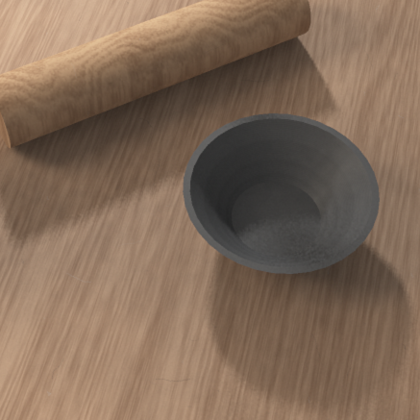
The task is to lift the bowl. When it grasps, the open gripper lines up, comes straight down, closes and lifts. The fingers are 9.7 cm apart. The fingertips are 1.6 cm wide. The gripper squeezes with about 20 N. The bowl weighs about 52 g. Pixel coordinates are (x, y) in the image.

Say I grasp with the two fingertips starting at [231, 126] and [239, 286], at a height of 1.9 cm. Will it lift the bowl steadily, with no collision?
Yes
